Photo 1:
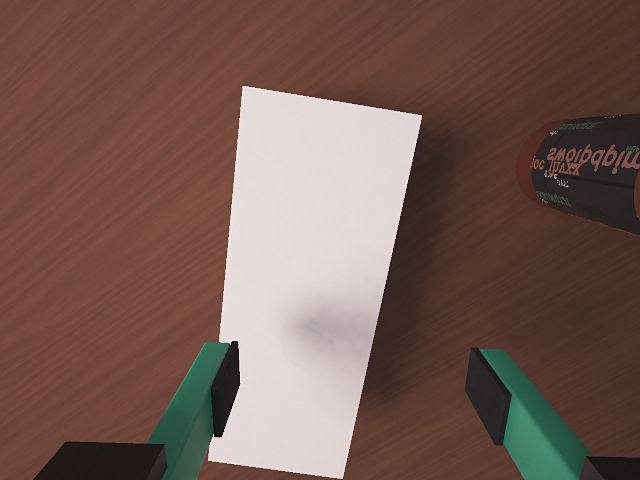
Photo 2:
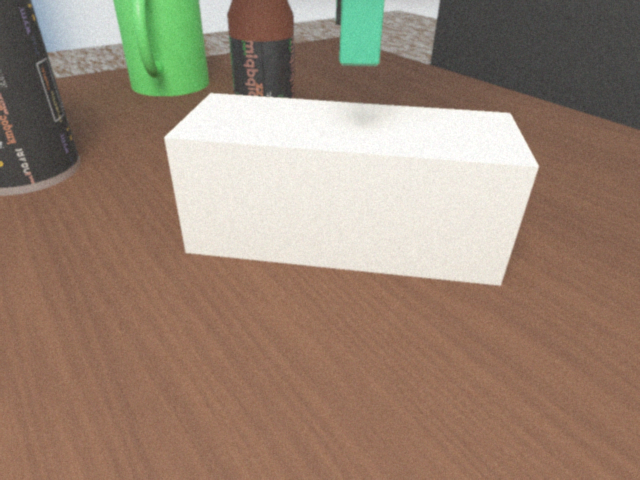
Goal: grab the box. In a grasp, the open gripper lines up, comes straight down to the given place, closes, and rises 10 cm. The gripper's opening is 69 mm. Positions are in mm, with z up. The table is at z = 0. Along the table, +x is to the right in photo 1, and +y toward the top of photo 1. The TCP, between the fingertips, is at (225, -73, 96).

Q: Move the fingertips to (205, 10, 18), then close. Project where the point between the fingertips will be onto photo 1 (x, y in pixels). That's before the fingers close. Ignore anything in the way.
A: (300, 100)

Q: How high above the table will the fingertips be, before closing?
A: 18 mm

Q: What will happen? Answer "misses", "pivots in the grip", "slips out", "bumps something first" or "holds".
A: bumps something first
